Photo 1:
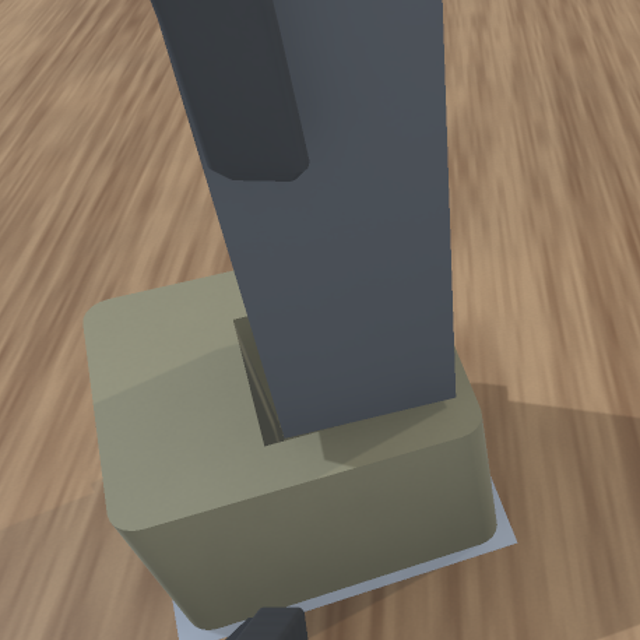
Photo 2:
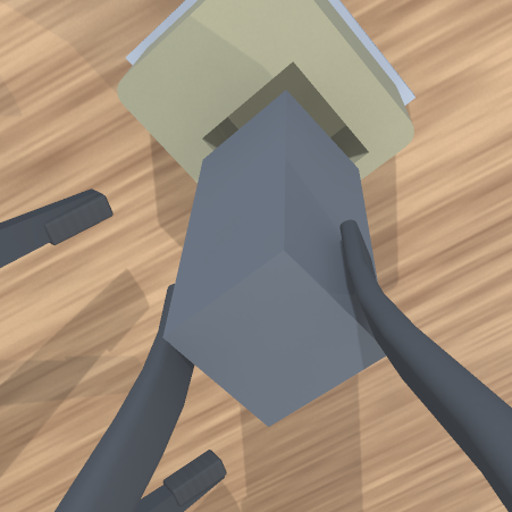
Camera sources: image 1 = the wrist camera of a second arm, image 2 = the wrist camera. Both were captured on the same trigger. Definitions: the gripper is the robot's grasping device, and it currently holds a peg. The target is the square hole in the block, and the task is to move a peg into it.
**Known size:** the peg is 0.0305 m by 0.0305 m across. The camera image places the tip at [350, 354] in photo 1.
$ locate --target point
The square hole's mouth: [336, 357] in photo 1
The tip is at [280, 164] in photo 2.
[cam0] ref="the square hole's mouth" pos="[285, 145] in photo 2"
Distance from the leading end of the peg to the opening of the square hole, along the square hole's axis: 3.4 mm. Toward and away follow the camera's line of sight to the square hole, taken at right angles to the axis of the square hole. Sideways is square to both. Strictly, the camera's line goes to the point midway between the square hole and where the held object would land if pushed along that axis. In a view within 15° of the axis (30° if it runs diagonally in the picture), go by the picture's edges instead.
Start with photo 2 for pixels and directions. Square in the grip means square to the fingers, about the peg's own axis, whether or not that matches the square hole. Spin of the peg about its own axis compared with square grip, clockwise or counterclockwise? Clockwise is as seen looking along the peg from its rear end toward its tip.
counterclockwise

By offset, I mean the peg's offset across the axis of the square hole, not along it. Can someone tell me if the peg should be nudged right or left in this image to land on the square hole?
It should be nudged right.

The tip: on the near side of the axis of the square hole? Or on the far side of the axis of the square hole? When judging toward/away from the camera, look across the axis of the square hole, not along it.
far side

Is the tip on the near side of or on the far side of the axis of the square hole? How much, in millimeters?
4.4 mm to the far side

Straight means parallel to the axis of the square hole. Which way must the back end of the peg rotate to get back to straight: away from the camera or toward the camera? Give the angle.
Toward the camera, 5°

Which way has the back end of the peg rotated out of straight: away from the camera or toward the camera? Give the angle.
Away from the camera, 5°

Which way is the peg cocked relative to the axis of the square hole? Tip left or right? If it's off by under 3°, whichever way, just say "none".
none
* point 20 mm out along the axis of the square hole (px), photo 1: [310, 277]
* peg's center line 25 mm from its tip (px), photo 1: [332, 251]
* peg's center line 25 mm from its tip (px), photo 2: [279, 208]
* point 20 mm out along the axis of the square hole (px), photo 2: [283, 171]
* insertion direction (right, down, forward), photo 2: [0.08, -0.46, 0.88]
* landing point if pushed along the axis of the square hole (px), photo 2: [280, 159]
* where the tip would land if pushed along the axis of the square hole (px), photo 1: [354, 367]

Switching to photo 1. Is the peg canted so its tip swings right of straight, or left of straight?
Left

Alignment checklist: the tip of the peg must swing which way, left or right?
right
